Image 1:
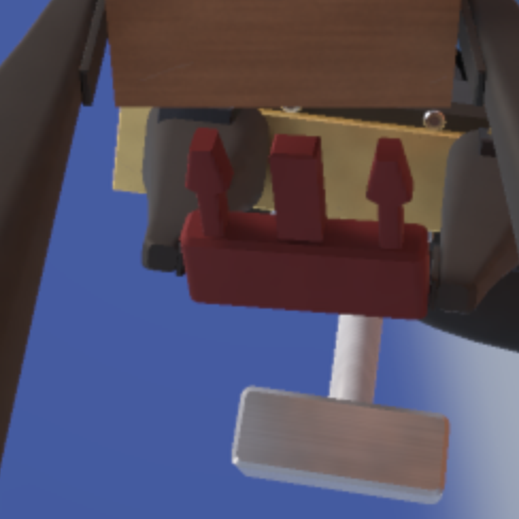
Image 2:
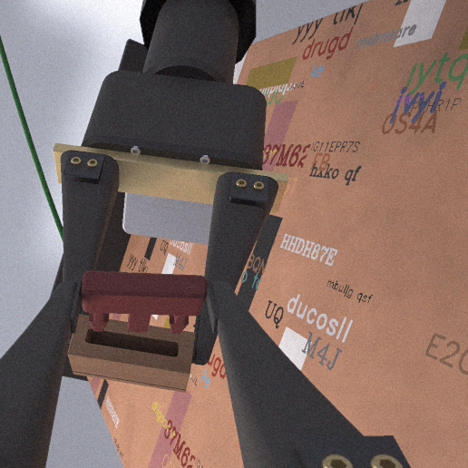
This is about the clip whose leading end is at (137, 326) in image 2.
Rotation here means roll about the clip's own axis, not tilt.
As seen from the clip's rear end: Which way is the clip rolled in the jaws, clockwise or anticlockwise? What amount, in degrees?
0.0°

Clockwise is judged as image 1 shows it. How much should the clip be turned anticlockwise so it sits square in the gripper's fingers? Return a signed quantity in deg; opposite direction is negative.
0.0
